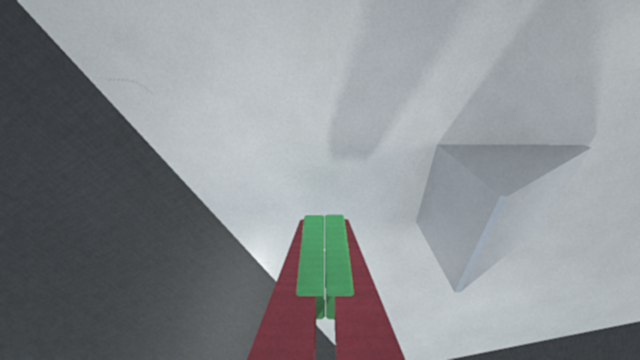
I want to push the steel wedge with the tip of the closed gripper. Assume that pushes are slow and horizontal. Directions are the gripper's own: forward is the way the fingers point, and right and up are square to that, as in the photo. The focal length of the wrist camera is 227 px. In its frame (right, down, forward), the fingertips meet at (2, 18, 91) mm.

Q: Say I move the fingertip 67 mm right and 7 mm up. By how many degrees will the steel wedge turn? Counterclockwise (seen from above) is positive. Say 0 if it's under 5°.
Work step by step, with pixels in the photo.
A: The push goes from (324, 225) to (497, 210).
In the photo, it goes mostly right.
The center of mass is at (491, 204). Projected to the push's height, it's at (498, 210).
The push's line passes through the center of mass.
Pushing right, through the center of mass, slides it with almost no turn.
Answer: 0

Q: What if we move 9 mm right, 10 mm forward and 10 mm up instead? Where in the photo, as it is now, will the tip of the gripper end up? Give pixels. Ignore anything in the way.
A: (345, 190)
